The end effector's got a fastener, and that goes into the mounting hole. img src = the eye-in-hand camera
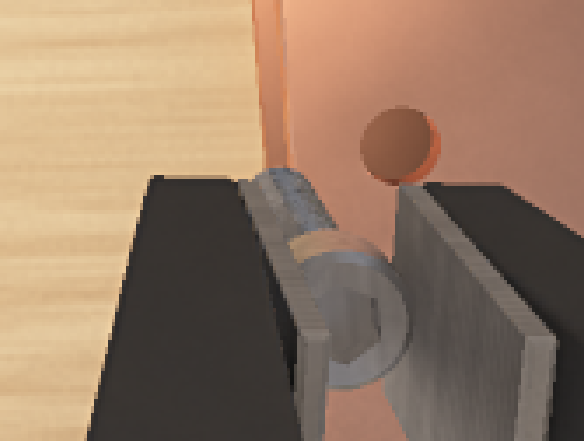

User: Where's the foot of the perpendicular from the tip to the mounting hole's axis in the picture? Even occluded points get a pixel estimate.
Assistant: (425, 166)
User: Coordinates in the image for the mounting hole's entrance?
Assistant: (400, 146)
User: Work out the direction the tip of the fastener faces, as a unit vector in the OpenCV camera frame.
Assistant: [0.02, -0.20, 0.98]
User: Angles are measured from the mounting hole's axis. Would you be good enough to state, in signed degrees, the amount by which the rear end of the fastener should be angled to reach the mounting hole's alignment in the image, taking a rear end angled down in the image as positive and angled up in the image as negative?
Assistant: -2°
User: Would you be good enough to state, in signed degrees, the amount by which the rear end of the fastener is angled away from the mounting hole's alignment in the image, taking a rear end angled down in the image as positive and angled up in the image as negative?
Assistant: +2°
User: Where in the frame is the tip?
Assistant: (278, 200)
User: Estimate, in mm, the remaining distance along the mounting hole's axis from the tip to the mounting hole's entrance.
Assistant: 11.2 mm
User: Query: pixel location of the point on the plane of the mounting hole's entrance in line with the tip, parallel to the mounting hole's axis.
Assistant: (263, 177)
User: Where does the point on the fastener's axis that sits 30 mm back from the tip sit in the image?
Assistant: (326, 294)
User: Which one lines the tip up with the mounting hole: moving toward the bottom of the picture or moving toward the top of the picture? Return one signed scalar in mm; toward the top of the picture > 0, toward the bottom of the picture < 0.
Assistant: 3.8
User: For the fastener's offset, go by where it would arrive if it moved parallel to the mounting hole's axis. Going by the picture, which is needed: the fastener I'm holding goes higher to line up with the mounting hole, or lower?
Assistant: higher
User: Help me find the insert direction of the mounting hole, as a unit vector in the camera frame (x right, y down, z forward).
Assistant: [0.01, -0.15, 0.99]
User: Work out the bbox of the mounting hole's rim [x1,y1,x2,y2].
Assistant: [360, 106, 440, 185]
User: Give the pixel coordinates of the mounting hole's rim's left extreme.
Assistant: (360, 146)
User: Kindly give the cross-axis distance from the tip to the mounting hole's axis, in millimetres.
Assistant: 16.5 mm
